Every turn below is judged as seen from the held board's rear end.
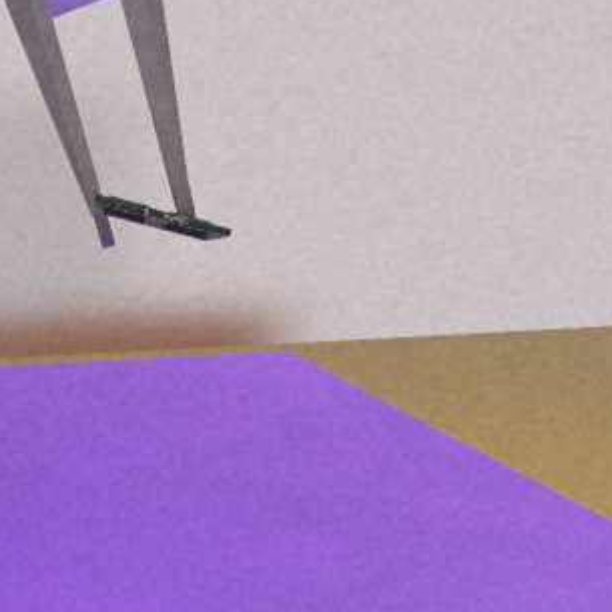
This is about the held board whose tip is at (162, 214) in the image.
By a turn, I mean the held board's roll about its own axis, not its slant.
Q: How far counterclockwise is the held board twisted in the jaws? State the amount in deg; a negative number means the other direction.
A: 32
